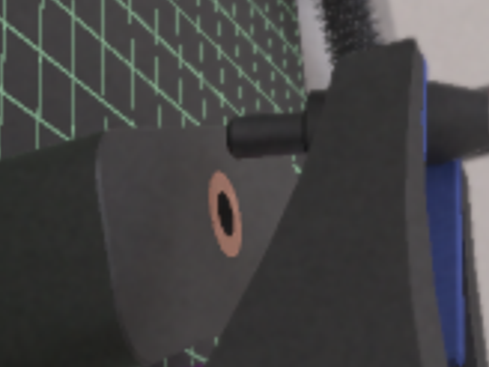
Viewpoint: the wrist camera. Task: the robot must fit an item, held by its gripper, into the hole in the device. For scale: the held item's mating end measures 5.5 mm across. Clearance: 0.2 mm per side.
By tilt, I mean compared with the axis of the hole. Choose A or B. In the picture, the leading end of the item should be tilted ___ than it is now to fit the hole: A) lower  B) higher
A
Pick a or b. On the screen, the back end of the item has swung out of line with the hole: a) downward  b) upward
a
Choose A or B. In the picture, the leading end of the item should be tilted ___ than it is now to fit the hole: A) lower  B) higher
A
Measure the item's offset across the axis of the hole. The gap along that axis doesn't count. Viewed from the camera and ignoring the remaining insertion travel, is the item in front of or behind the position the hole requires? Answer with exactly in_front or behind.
in_front
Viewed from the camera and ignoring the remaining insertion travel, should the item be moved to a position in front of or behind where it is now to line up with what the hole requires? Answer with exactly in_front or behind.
behind
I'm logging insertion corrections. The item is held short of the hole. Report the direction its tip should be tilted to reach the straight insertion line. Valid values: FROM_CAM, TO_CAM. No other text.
FROM_CAM
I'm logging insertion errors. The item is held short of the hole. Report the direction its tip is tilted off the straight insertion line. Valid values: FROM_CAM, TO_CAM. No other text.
TO_CAM
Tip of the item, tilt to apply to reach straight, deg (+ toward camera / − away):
-6°
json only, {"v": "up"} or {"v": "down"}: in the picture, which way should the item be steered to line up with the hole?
{"v": "down"}
